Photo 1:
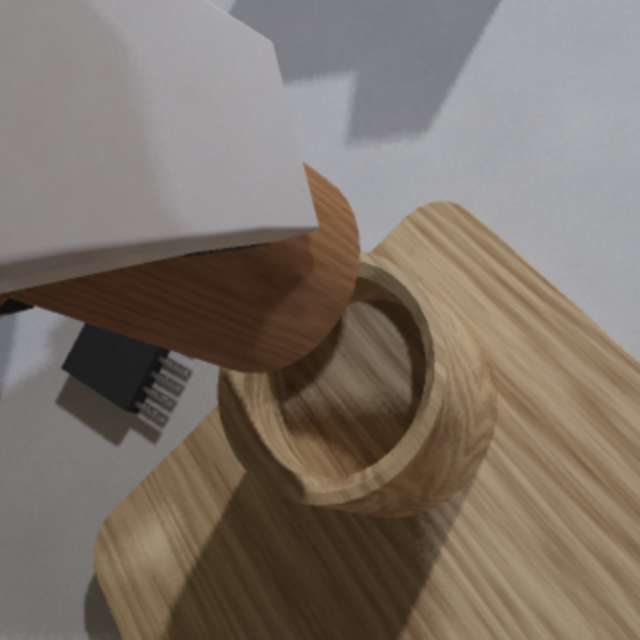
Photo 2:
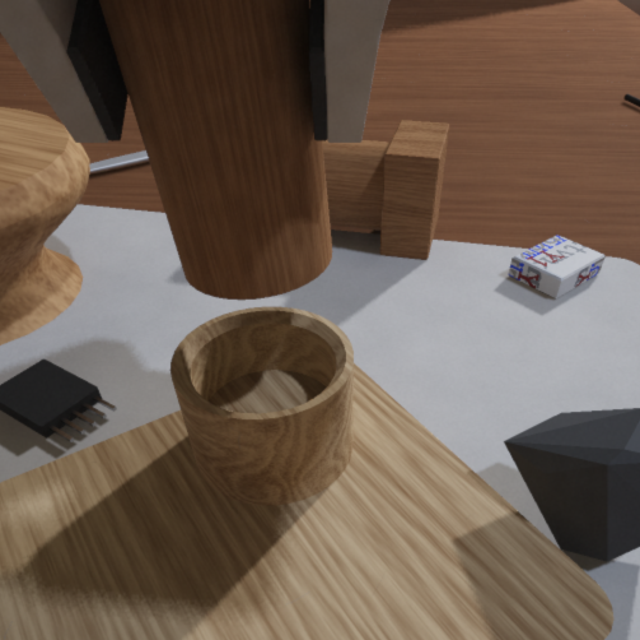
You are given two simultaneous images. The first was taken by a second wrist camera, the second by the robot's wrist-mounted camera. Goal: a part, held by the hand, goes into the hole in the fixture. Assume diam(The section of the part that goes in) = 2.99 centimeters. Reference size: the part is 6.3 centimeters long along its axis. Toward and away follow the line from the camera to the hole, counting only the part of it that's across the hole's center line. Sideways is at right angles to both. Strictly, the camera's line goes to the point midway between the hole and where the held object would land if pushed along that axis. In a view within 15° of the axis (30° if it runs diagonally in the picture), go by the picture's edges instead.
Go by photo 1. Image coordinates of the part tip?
(266, 266)

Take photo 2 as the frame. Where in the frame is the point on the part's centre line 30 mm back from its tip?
(223, 83)

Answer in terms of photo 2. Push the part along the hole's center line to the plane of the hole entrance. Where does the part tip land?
(266, 325)

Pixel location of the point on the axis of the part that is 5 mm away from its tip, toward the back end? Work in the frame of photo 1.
(245, 255)

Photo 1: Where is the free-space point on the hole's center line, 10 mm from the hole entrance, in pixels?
(291, 353)

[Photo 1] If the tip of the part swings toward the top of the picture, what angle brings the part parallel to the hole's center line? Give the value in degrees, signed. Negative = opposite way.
-3

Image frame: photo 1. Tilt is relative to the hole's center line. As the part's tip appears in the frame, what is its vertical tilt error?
Tip tilted up

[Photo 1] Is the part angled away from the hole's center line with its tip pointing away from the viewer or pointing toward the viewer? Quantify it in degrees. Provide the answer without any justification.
Toward, 3°

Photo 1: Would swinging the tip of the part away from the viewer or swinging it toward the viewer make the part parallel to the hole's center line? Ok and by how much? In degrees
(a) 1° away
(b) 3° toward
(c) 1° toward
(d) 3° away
d

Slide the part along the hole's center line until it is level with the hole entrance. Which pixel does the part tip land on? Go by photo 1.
(317, 299)

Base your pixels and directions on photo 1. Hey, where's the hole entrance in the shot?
(324, 368)

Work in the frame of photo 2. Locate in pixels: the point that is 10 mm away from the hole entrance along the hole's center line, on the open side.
(257, 315)

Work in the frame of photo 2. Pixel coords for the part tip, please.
(258, 258)

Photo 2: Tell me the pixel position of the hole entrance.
(263, 356)

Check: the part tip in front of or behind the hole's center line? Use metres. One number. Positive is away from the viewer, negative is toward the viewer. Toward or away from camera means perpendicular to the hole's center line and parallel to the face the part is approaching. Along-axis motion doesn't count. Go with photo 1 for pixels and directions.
0.0070
